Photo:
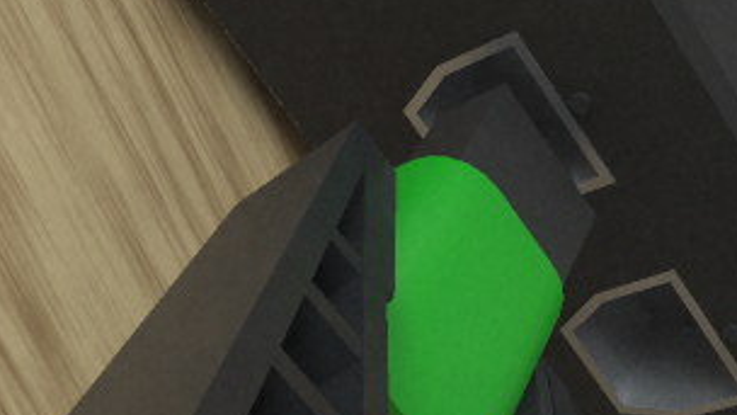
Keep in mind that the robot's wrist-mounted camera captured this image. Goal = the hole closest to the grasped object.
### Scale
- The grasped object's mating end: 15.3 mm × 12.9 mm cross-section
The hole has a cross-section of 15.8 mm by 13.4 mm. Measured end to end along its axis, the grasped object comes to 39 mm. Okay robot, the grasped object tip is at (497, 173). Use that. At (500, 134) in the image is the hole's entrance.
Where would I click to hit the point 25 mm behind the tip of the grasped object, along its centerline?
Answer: (405, 334)
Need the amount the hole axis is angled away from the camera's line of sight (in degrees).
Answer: 39°
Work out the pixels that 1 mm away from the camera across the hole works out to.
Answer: 8.1
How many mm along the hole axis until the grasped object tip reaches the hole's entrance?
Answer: 6.7 mm
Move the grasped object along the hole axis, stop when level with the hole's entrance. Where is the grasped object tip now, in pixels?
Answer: (518, 133)
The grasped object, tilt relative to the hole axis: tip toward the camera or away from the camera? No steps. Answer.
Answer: away
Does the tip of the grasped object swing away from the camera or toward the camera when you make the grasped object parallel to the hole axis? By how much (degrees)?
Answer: toward, 3°
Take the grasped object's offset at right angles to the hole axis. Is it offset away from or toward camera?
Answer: Toward
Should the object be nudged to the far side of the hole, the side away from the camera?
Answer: Yes
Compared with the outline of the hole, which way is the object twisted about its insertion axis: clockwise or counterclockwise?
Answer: It's twisted counterclockwise.
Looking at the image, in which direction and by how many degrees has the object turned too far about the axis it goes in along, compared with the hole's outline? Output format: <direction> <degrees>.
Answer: counterclockwise 2
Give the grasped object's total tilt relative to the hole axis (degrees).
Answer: 4°
